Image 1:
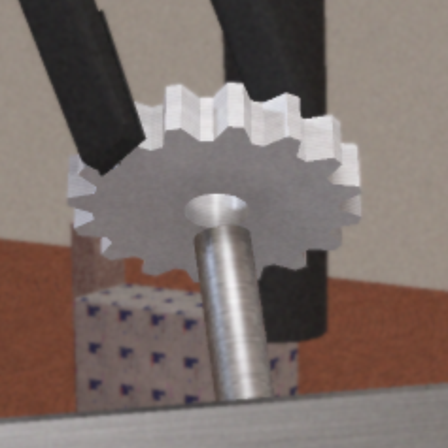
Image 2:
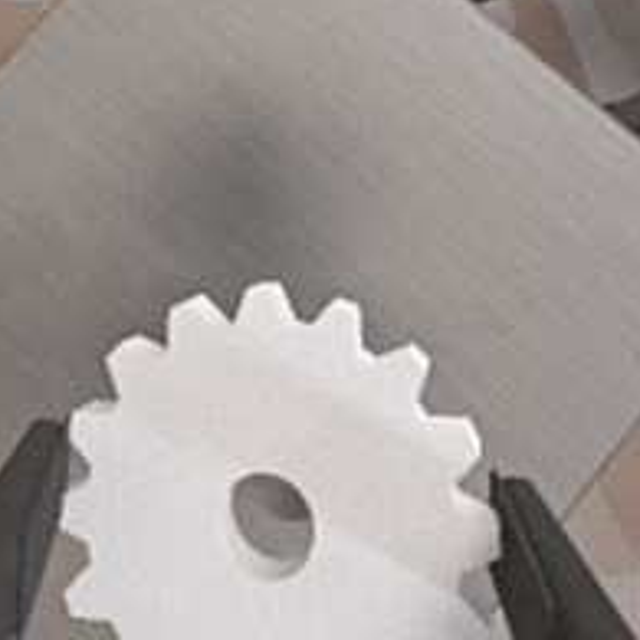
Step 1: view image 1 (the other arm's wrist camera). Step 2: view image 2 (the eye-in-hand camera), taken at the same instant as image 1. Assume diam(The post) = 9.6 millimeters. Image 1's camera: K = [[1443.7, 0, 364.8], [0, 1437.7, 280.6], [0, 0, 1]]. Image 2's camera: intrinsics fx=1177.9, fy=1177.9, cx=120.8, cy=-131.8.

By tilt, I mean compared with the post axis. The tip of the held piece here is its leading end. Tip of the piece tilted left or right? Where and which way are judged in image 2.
Right

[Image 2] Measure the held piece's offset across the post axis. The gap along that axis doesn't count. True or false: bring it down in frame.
False

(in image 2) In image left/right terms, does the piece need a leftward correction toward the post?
No

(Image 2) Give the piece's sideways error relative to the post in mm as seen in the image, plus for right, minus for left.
-2.1 mm
